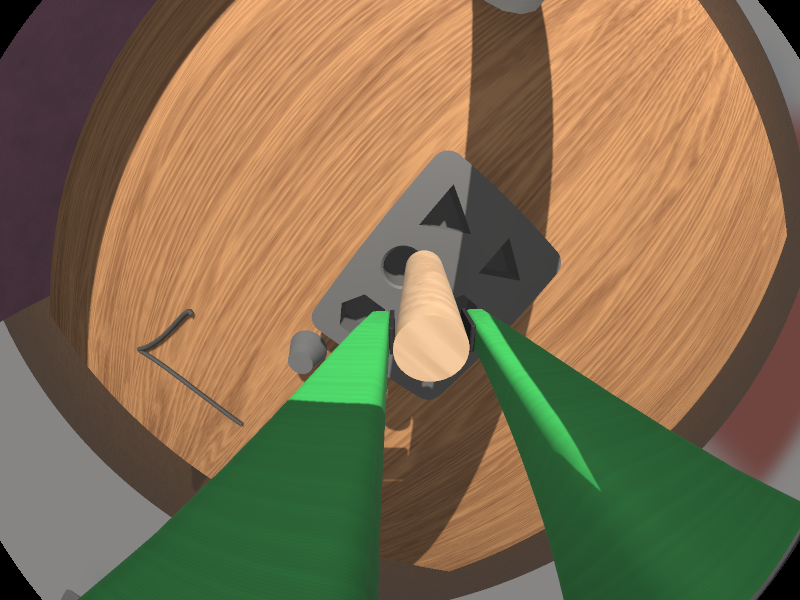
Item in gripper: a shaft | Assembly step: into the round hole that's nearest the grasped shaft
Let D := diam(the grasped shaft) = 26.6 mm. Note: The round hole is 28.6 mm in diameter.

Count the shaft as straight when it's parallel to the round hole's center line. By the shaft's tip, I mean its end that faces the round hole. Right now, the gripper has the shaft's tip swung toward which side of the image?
Right

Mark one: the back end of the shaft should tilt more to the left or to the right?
right

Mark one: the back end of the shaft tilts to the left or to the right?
left

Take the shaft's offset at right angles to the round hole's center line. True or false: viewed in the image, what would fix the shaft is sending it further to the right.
False

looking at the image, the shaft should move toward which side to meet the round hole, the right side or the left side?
the left side
